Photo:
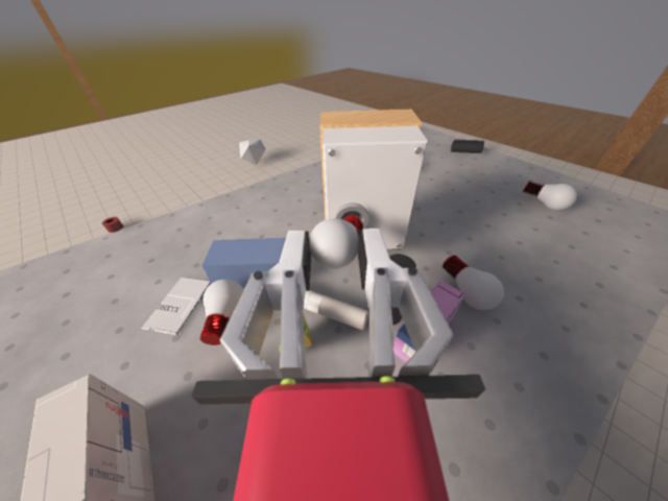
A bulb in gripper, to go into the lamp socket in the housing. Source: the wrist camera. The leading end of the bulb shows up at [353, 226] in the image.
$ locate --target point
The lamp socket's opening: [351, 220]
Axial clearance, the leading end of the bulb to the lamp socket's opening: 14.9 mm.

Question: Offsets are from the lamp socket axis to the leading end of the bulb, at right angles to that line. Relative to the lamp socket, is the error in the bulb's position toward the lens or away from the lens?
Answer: Toward the lens

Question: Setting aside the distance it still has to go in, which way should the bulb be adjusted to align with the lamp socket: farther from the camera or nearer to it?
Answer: Farther

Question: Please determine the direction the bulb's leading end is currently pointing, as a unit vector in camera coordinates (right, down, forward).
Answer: [0.38, -0.35, 0.85]

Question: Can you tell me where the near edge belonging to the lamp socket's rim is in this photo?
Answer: [350, 210]

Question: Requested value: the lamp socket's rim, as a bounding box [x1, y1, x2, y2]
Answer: [340, 210, 363, 229]

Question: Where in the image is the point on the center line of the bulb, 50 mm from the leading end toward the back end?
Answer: [325, 252]

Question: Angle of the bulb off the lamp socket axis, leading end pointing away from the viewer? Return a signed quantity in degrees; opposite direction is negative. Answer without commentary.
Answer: 24

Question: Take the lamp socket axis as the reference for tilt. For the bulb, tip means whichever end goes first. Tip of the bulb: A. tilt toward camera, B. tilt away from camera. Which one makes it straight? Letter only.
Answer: A

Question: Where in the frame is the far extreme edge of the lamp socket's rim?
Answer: [352, 229]

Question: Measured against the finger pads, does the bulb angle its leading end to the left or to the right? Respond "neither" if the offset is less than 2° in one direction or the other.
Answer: Right

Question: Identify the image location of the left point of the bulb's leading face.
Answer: [343, 226]

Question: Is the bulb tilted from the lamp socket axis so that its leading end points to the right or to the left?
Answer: Right

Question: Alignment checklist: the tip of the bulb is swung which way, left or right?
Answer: right

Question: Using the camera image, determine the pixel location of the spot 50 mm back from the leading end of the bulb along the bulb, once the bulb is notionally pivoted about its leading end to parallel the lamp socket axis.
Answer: [359, 280]

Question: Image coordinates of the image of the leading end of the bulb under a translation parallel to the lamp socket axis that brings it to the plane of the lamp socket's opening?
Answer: [351, 214]
